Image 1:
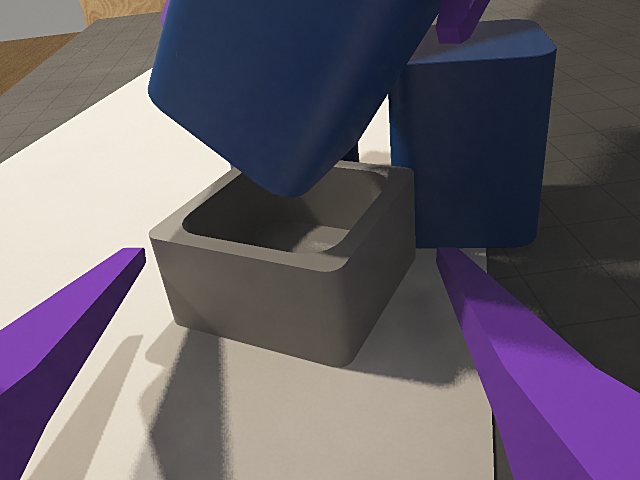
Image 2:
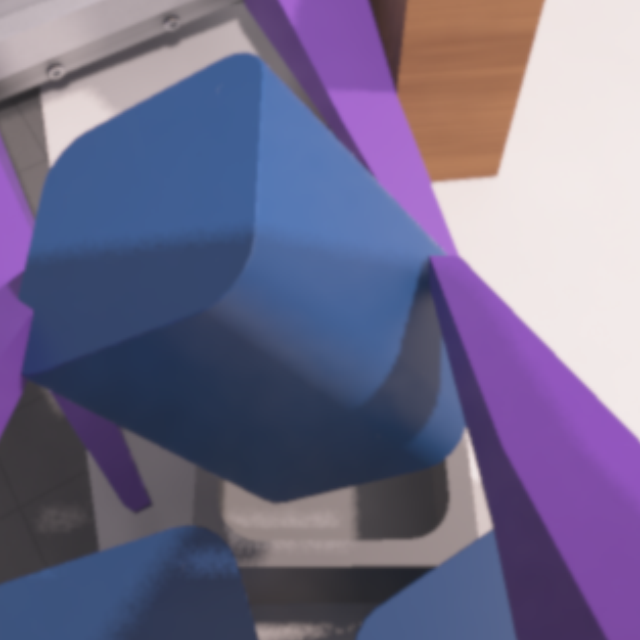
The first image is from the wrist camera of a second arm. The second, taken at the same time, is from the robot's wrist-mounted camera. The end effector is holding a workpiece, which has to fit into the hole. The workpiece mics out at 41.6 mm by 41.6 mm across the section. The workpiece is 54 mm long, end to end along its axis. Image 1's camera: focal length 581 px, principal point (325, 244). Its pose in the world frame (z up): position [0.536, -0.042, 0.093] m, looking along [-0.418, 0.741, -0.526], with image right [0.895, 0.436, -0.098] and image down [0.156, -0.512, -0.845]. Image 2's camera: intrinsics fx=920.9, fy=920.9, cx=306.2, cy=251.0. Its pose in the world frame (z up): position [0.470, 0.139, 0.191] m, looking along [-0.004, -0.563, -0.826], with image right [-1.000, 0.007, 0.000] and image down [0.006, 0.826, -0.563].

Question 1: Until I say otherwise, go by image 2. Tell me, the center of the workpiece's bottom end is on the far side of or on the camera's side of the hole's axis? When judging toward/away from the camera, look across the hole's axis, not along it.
far side
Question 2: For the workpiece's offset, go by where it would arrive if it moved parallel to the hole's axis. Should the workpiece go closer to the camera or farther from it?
Closer
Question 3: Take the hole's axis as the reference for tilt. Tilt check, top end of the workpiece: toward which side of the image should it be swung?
Right
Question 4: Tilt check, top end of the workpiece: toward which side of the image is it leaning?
Left
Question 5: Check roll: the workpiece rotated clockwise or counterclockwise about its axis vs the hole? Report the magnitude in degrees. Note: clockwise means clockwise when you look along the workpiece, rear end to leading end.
0.4° clockwise
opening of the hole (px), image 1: (287, 200)
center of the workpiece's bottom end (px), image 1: (263, 112)
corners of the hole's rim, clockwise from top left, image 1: (168, 229), (259, 158), (396, 173), (326, 259)
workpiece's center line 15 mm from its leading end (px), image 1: (286, 59)
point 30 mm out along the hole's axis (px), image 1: (269, 82)
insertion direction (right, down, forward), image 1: [0.10, 0.84, 0.53]
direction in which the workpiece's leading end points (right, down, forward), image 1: [-0.41, 0.60, 0.69]
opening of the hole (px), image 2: (332, 429)
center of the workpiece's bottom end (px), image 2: (350, 370)
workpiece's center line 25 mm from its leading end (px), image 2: (263, 305)
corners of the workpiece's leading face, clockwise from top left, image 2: (257, 303), (449, 232), (472, 458), (248, 512)
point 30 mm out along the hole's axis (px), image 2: (336, 355)
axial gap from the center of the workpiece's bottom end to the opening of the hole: 23 mm
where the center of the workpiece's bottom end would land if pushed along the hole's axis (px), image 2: (345, 425)
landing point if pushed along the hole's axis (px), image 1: (277, 200)
